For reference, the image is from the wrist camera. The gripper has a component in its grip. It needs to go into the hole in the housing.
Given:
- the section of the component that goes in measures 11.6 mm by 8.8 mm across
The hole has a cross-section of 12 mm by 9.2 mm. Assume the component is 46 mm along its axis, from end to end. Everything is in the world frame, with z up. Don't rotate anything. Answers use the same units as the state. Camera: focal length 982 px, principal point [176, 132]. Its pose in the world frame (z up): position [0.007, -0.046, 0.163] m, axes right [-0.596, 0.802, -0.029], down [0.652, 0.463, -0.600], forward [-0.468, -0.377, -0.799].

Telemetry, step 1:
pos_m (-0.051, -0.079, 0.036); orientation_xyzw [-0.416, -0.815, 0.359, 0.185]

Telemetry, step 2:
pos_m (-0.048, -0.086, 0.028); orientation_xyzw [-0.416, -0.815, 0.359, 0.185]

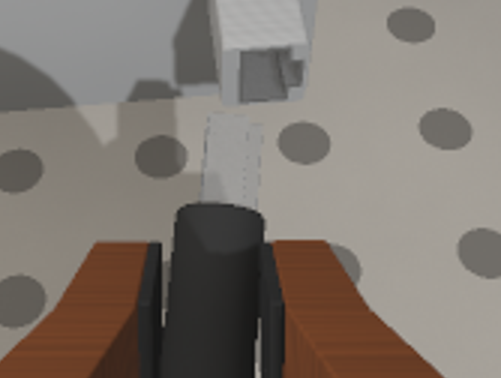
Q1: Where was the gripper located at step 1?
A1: (-0.051, -0.079, 0.036)
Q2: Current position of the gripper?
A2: (-0.048, -0.086, 0.028)
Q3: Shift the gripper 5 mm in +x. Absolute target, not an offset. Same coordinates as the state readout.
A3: (-0.043, -0.086, 0.028)
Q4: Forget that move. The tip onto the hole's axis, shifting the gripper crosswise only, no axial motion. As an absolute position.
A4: (-0.053, -0.080, 0.027)
